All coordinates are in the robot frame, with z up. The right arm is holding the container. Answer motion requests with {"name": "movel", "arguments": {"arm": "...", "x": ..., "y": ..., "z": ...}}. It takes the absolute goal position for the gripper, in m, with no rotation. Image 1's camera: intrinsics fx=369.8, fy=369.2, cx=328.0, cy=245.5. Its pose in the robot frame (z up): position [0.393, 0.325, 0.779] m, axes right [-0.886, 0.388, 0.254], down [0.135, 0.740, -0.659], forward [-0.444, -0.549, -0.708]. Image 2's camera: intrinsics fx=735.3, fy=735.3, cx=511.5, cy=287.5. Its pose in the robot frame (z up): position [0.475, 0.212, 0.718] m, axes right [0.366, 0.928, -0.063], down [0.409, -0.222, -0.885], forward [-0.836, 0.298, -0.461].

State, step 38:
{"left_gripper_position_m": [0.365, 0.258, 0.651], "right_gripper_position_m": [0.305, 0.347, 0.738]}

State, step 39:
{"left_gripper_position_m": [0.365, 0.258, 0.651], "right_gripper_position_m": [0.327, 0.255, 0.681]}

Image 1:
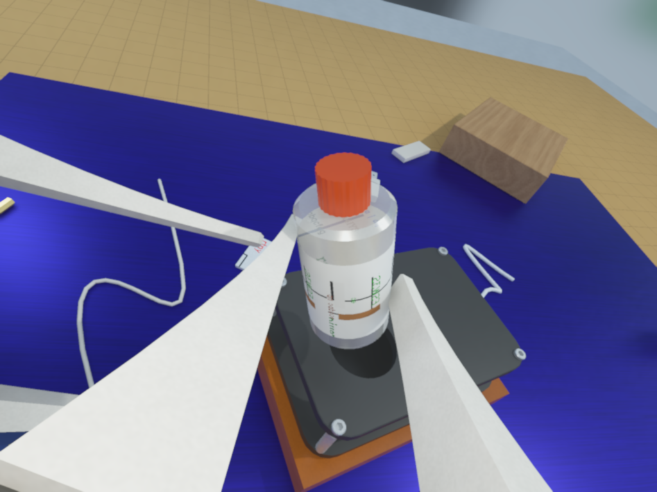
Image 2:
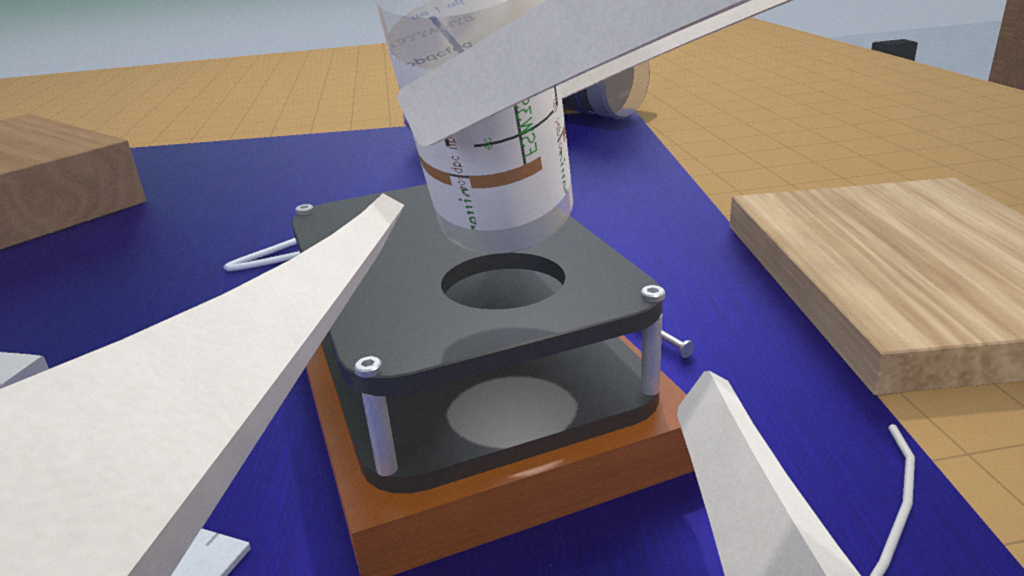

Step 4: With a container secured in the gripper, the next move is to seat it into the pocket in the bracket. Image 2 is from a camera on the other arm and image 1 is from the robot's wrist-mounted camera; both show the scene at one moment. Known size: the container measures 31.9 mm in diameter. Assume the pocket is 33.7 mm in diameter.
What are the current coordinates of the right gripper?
[0.327, 0.255, 0.681]
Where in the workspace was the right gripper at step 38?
[0.305, 0.347, 0.738]
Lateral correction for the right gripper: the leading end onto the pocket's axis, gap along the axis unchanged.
{"name": "movel", "arguments": {"arm": "right", "x": 0.312, "y": 0.258, "z": 0.681}}
